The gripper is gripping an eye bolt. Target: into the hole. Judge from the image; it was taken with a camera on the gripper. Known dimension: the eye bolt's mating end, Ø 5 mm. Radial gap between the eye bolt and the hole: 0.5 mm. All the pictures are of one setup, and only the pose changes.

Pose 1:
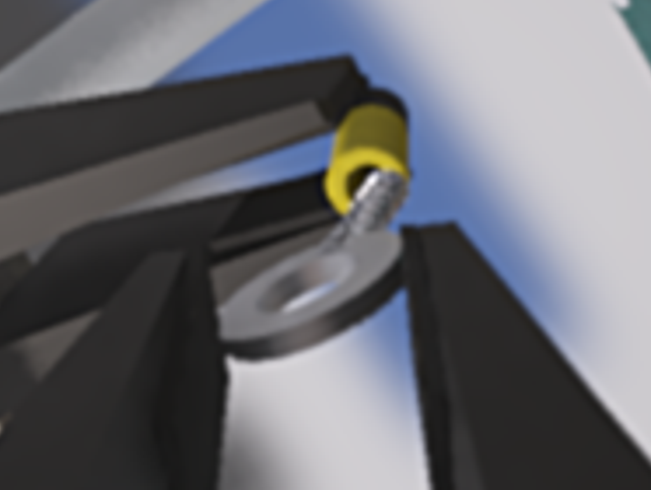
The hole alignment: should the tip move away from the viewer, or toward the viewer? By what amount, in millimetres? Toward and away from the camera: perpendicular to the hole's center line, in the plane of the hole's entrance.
2.7 mm away

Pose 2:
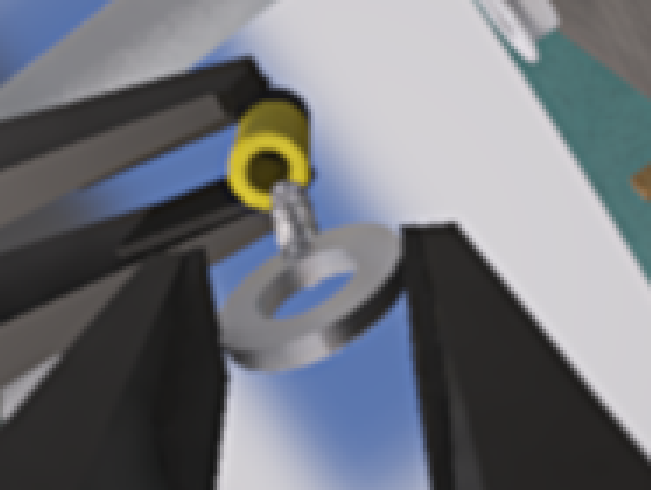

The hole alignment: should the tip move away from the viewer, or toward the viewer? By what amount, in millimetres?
1.4 mm toward

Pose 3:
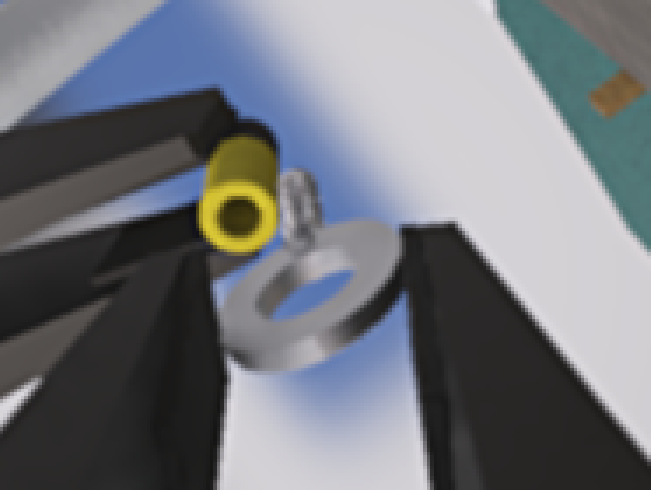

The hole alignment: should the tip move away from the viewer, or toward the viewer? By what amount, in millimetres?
7.0 mm away

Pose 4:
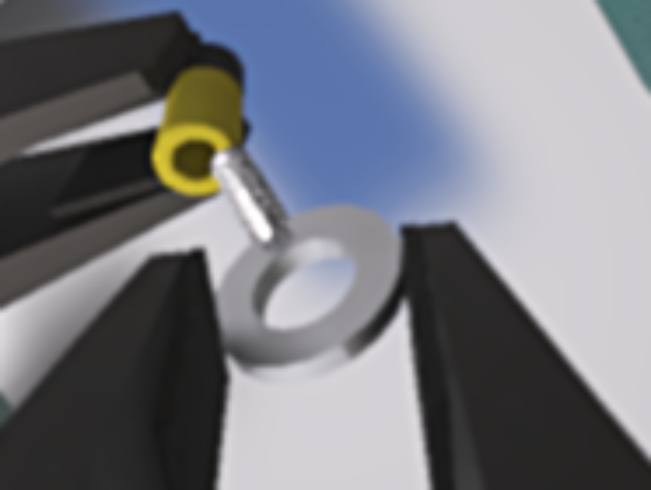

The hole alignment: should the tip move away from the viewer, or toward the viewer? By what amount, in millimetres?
1.6 mm away
